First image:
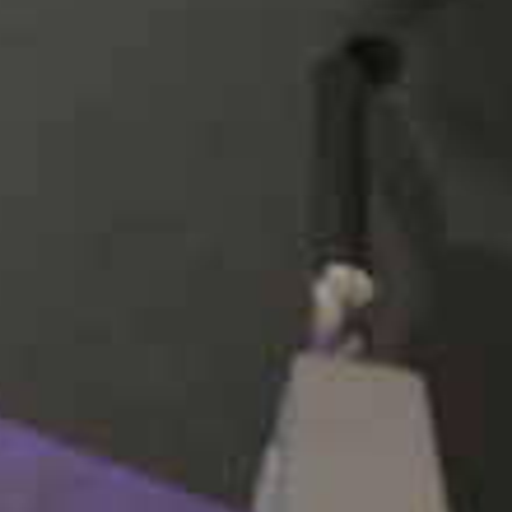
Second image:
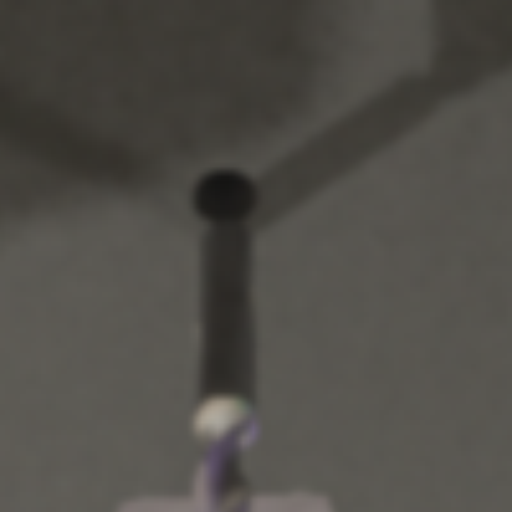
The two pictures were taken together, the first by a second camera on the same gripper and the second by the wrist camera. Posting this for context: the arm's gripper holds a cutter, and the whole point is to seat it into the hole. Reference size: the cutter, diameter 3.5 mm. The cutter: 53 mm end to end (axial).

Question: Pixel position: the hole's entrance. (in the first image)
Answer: (371, 61)
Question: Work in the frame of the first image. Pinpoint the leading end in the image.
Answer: (340, 73)
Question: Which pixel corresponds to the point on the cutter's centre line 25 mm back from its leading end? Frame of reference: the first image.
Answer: (341, 305)
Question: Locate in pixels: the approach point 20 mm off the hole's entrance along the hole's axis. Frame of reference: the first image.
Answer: (352, 233)
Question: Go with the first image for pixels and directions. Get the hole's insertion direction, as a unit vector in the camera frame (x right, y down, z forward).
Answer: [0.07, -0.41, 0.91]
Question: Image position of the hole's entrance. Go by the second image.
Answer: (225, 197)
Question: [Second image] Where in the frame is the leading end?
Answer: (227, 242)
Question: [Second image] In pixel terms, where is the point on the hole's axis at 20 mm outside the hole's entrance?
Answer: (228, 363)
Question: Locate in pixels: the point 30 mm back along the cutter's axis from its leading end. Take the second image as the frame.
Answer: (226, 482)
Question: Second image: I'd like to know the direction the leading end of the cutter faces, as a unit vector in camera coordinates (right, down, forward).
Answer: [0.01, -0.45, 0.89]
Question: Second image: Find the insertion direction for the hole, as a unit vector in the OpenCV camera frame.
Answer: [0.00, -0.51, 0.86]
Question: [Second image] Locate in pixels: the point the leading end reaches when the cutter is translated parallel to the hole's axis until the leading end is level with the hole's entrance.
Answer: (226, 223)
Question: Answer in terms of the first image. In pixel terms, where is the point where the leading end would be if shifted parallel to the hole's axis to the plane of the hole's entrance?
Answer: (343, 54)
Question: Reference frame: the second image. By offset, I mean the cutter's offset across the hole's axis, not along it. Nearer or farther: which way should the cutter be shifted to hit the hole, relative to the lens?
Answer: Nearer
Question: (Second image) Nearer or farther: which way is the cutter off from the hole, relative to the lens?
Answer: Farther
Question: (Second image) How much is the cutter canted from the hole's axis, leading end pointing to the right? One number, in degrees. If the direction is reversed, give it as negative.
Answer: 1
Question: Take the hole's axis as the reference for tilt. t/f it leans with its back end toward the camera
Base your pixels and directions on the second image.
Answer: true
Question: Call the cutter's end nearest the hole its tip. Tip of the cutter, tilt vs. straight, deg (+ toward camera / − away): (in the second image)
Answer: -4°
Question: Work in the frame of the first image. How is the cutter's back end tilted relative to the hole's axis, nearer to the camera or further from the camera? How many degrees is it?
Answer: 0 deg
